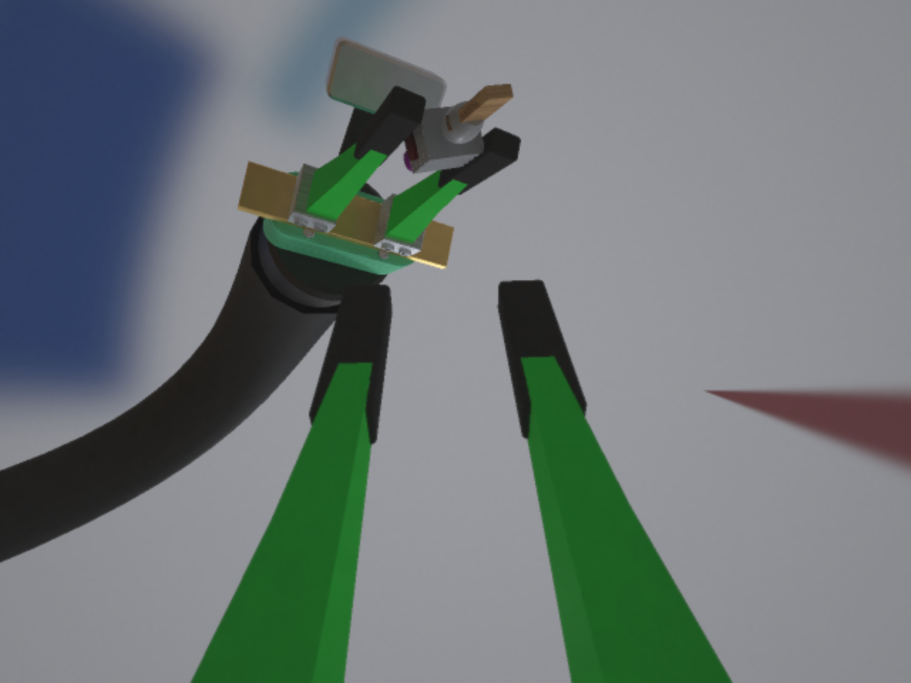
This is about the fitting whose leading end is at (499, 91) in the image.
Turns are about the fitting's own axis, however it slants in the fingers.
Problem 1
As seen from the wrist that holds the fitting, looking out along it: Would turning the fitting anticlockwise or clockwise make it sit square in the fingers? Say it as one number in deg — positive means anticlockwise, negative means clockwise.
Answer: 27
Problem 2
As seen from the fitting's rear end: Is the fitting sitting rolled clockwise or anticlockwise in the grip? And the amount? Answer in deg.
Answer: clockwise, 27 degrees
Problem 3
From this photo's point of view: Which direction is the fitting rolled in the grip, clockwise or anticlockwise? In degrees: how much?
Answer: anticlockwise, 27 degrees
